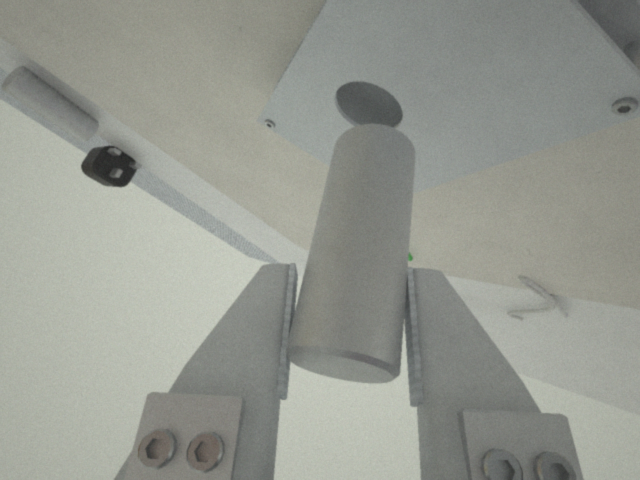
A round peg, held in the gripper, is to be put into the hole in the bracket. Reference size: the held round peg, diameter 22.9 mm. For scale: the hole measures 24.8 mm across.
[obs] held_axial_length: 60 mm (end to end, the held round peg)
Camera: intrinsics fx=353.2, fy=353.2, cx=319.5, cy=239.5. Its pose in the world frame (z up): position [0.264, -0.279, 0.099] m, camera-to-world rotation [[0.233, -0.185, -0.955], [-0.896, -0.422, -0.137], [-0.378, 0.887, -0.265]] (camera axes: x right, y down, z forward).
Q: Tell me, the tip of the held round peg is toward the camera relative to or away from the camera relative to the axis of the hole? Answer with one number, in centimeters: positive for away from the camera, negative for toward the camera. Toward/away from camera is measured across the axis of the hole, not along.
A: -1.63

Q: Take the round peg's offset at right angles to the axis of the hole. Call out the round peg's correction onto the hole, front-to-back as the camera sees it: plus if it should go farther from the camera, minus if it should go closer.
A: +16.3 mm

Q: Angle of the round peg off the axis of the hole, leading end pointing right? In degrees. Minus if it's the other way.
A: -9

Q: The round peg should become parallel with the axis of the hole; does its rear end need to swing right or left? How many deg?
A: Left, 9°

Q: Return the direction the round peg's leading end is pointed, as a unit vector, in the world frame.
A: [-0.28, 0.12, -0.95]

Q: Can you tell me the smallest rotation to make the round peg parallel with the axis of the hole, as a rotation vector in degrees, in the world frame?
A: [-7, -17, 0]

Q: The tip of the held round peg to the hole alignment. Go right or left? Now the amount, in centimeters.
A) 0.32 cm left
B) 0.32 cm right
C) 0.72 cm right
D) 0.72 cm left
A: D

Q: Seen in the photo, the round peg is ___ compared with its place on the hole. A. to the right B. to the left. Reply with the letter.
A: A

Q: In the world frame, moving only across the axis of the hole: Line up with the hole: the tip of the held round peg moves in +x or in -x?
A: -x

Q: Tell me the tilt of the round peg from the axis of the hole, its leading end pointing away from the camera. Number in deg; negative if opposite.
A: 15

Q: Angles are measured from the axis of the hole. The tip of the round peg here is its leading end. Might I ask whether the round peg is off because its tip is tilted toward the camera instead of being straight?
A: No
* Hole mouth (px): (367, 109)
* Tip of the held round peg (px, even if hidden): (374, 153)
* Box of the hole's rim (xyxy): [334, 81, 402, 132]
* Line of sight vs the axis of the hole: 53°
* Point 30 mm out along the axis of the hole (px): (336, 182)
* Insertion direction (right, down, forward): [0.38, -0.89, 0.26]
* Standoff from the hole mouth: 2.50 cm
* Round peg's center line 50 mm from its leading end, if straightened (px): (305, 321)
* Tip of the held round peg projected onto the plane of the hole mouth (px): (402, 85)
